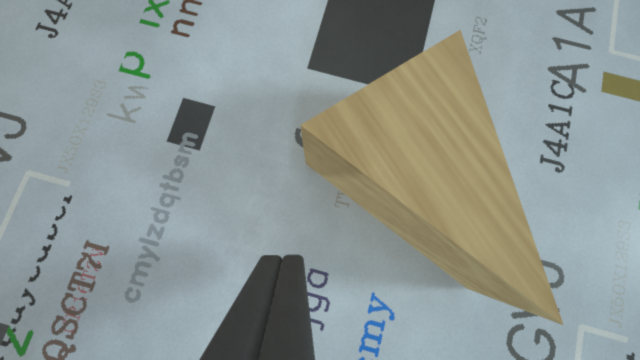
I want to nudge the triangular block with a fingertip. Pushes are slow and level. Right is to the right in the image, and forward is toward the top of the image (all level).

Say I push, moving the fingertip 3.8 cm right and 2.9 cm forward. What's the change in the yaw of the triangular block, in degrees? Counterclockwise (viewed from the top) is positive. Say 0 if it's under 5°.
0

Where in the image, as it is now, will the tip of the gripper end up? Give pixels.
(399, 180)

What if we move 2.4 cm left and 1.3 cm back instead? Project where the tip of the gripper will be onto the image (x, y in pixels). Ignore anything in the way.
(202, 313)

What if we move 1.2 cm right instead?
(320, 269)

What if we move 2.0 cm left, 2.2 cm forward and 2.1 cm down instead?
(238, 206)
